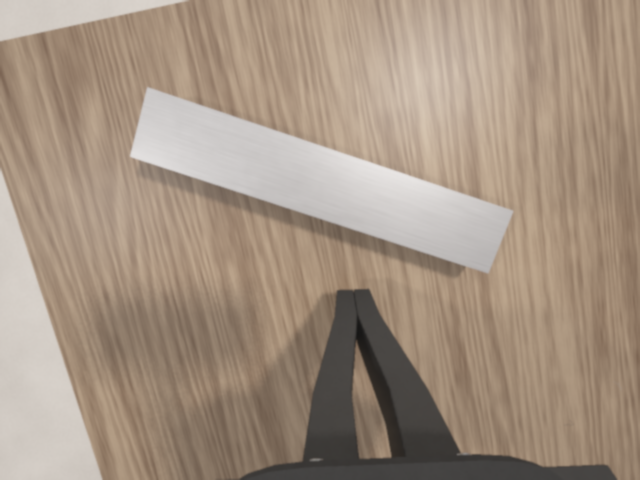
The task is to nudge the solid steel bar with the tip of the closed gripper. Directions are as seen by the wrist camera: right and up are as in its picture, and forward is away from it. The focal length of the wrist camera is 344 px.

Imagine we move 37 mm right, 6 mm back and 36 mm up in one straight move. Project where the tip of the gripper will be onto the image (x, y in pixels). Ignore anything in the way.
(439, 225)

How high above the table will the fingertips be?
17 mm

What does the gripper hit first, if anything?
The solid steel bar

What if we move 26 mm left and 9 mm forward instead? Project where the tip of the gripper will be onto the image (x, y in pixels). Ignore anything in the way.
(297, 300)

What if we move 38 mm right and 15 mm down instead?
(436, 336)

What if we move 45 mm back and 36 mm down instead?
(365, 439)

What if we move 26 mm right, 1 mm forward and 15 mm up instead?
(409, 270)
